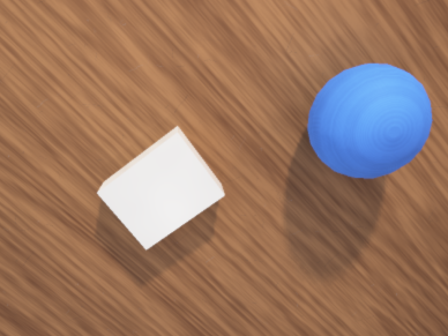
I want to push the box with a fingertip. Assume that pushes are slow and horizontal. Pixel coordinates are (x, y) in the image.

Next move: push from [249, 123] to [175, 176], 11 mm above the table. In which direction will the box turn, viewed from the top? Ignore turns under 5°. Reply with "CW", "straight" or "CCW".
straight
